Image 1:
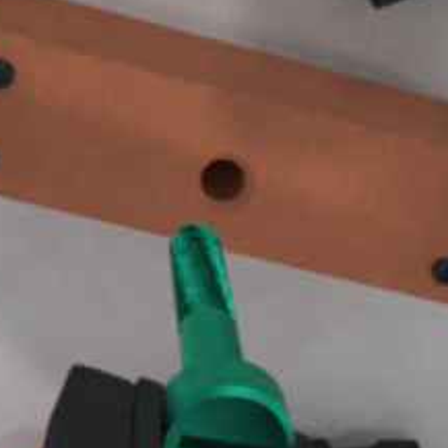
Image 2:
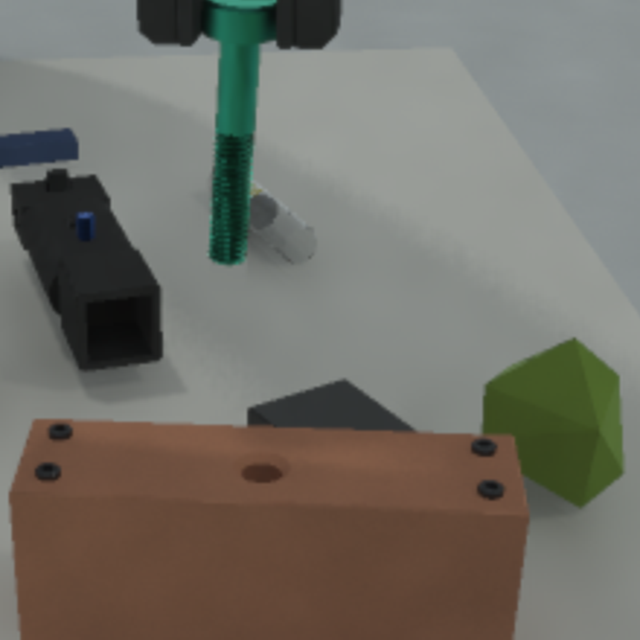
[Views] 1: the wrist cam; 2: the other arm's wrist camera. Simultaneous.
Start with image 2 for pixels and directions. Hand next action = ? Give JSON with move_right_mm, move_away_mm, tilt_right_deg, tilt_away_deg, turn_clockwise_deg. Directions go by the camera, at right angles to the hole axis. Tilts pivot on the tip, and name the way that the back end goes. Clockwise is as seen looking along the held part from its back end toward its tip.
{"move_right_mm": 5.9, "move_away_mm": -4.3, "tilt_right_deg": -3, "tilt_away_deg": 1, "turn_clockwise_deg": 0}
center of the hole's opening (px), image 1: [223, 183]
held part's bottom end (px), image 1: [194, 245]
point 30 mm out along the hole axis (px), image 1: [233, 270]
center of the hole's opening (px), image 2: [261, 467]
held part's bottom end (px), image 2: [227, 257]
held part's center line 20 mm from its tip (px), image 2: [234, 132]
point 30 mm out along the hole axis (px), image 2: [265, 299]
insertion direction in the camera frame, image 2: [0.02, 0.86, 0.52]
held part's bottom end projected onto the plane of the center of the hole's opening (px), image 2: [225, 452]
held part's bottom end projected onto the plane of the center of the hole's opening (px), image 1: [189, 147]

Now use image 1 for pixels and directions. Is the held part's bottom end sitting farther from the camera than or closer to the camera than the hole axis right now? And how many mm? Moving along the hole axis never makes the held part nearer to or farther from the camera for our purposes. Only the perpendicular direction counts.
5.9 mm closer

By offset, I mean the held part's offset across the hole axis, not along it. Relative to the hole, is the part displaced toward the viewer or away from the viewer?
Toward the viewer
